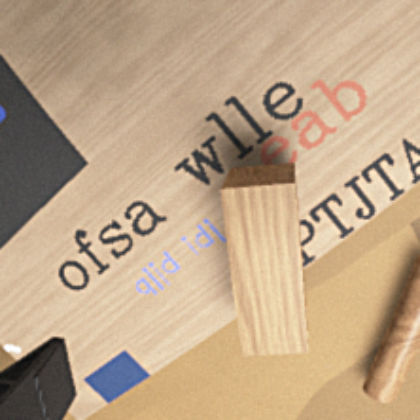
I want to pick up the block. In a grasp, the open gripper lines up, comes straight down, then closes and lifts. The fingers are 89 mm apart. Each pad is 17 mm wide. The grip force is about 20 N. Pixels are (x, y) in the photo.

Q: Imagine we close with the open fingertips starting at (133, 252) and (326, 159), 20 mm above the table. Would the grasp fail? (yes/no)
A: no
